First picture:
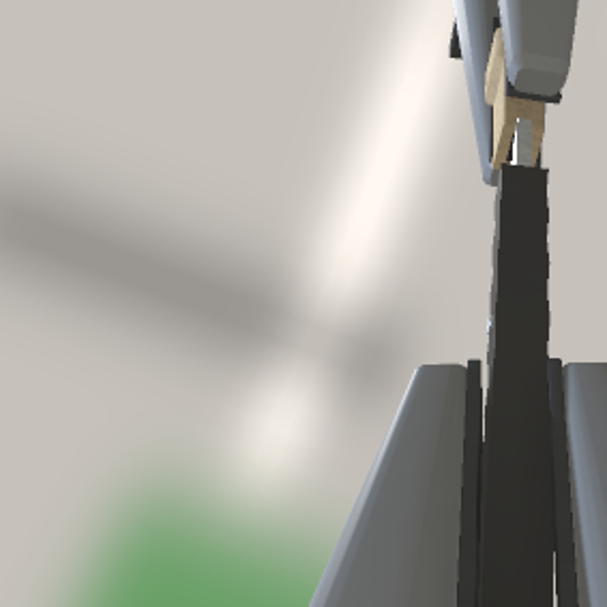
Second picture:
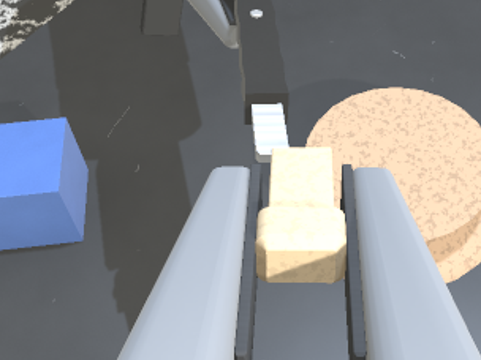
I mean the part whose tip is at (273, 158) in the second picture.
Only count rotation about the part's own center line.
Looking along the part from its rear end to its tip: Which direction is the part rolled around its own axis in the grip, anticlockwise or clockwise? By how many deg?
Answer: clockwise, 9°
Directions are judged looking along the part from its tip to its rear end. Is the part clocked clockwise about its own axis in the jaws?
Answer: no
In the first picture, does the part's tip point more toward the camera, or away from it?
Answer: away
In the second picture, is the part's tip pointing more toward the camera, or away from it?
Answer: toward
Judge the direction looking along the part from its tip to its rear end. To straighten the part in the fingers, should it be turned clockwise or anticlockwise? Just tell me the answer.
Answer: clockwise
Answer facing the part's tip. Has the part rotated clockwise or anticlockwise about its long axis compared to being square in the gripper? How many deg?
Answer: anticlockwise, 9°
